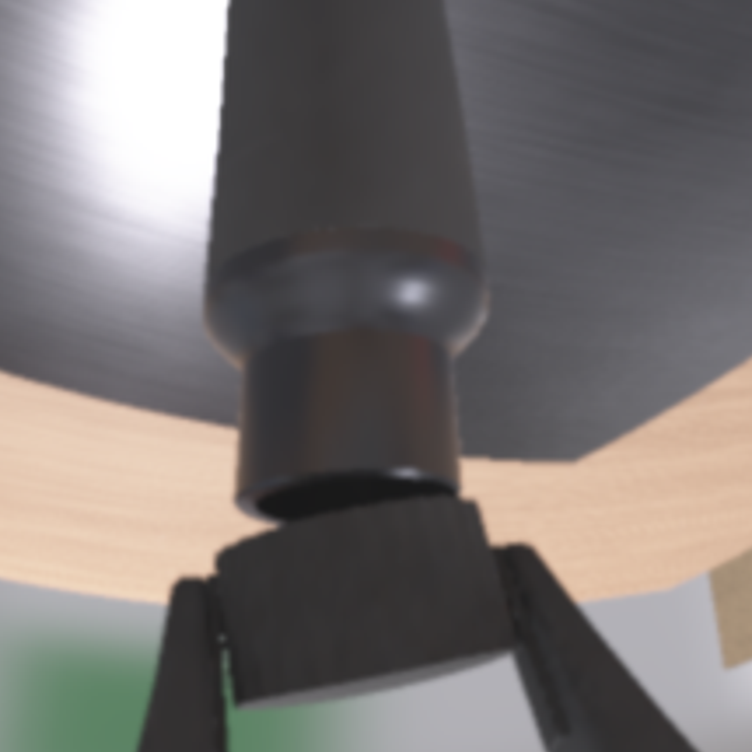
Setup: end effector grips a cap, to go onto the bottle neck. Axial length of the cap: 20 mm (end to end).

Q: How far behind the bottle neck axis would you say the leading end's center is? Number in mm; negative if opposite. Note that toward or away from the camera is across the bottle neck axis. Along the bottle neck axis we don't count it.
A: 0.0

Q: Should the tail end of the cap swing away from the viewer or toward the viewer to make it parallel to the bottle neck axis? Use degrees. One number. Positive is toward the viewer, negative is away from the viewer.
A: +2

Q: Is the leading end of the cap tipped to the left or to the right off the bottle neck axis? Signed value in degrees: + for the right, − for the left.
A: -10

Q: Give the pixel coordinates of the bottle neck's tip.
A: (347, 505)

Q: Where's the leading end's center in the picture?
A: (347, 538)

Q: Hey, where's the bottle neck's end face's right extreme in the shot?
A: (457, 497)

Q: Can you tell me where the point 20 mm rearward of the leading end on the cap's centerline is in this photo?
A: (377, 684)

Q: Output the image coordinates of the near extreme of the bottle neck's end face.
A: (347, 475)

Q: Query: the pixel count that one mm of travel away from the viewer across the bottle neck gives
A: 2.1

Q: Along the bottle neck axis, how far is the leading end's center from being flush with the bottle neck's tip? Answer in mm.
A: 4.5 mm

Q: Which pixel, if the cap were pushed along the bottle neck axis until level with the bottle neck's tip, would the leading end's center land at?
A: (347, 505)

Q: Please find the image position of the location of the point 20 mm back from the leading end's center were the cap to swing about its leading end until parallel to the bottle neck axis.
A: (344, 687)
